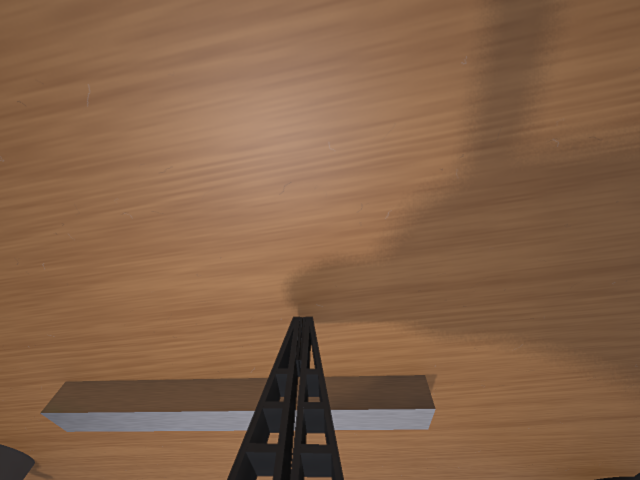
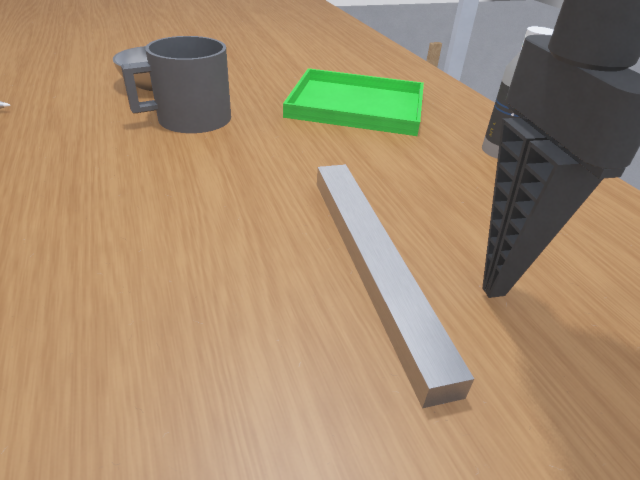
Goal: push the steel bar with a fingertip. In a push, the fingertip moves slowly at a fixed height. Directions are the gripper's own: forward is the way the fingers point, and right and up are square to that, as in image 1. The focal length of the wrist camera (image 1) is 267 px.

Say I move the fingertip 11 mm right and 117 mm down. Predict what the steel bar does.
It slides, and turns clockwise by about 30° (seen from above).

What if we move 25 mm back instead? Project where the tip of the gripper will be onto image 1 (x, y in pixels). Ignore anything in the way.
(299, 373)

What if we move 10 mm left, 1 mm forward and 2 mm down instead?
(284, 324)

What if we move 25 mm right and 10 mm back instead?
(353, 342)
